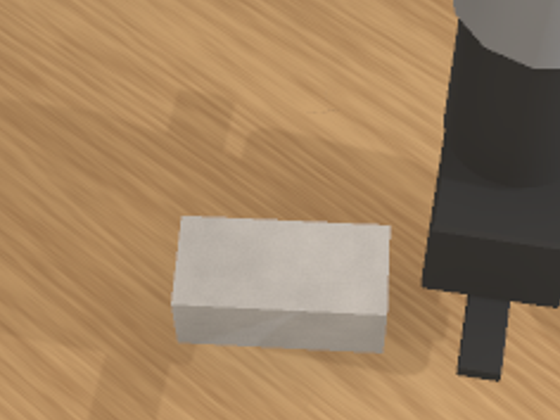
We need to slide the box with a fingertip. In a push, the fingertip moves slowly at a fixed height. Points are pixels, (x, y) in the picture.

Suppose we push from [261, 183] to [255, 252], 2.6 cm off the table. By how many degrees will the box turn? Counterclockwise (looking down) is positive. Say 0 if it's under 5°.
18
